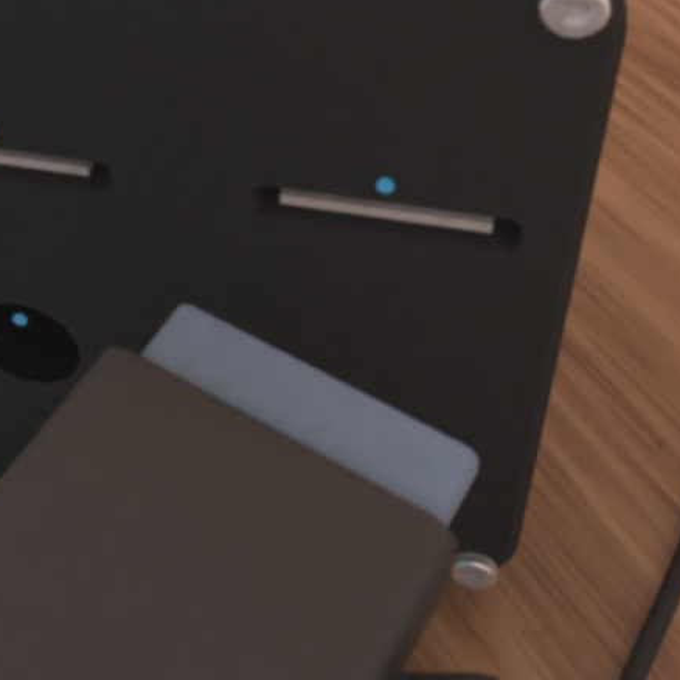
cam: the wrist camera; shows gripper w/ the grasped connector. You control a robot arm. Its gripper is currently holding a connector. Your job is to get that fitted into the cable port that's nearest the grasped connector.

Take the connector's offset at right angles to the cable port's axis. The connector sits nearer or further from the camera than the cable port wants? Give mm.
Nearer, 11 mm.

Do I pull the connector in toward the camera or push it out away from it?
Push it out away from the camera, 11 mm.

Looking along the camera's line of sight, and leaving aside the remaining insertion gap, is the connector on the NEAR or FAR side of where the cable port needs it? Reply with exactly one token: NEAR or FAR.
NEAR

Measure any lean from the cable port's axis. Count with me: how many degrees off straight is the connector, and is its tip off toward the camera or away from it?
8 degrees, toward the camera.

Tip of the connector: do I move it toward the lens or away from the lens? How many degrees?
Away from the lens, 8°

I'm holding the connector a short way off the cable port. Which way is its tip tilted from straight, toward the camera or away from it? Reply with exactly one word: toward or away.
toward

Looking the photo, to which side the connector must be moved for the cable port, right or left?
Right

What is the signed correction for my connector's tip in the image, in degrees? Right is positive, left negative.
-19°
